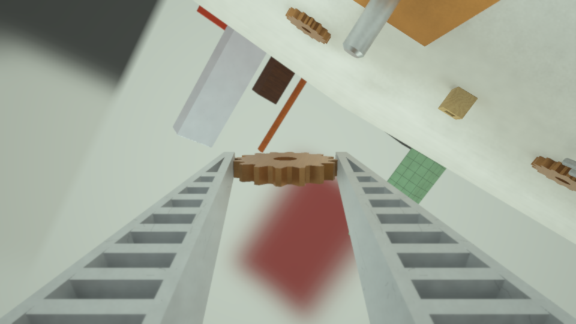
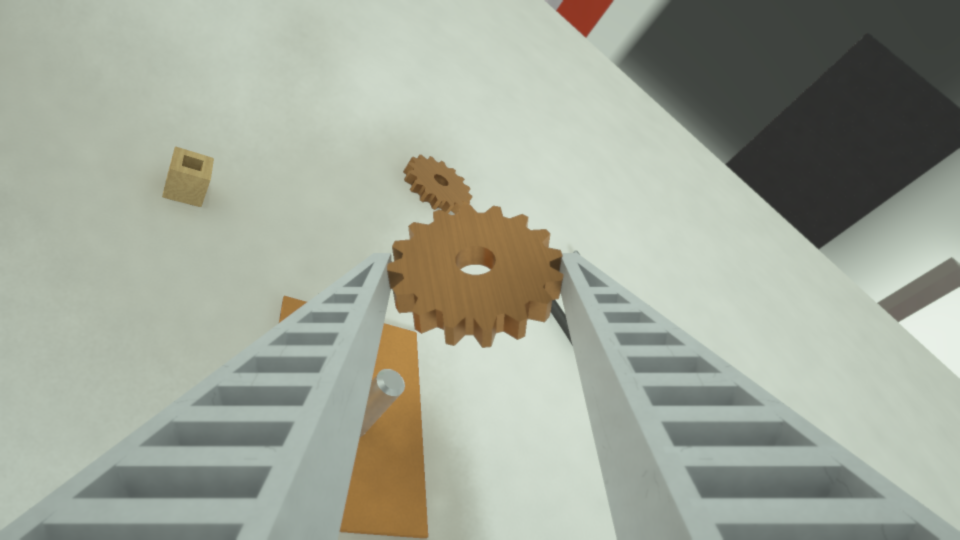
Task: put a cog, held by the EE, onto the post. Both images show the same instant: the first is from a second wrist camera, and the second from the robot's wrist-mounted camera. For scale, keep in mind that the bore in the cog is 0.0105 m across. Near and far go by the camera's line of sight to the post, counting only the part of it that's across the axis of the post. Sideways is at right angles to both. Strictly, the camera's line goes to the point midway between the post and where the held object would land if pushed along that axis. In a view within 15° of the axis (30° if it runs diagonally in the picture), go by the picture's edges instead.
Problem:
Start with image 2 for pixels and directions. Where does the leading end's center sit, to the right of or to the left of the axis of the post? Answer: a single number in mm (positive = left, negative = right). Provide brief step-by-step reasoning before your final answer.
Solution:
Leading end at x=475, y=278, post at x=392, y=379
Gap along the axis ≈ 51.3 mm
Pushed straight on, it lands at x=390, y=377
Its miss has a component of 3.4 px left
Scale that way ≈ 3.08 px/mm
Offset = 3.4 / 3.08 = 1.1 mm
Answer: 1.1
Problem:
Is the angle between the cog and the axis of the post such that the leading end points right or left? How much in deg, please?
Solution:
26° right
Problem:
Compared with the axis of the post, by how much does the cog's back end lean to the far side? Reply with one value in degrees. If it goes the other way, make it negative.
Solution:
-20
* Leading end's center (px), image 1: x=285, y=158
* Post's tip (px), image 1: x=351, y=53
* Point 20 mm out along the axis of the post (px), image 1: x=323, y=96
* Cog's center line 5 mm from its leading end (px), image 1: x=285, y=169
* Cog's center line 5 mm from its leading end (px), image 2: x=475, y=265
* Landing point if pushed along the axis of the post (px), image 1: x=352, y=54
